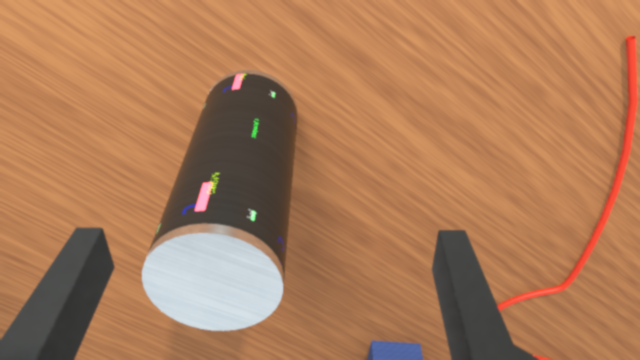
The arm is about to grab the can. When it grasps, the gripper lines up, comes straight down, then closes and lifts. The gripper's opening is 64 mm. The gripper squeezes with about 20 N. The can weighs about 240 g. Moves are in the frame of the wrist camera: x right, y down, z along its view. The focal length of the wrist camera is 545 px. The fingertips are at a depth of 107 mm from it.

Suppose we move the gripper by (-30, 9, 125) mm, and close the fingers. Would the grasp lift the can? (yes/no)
yes

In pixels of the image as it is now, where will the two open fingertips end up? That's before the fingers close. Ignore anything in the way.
(151, 232) and (301, 233)

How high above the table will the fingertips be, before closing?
103 mm
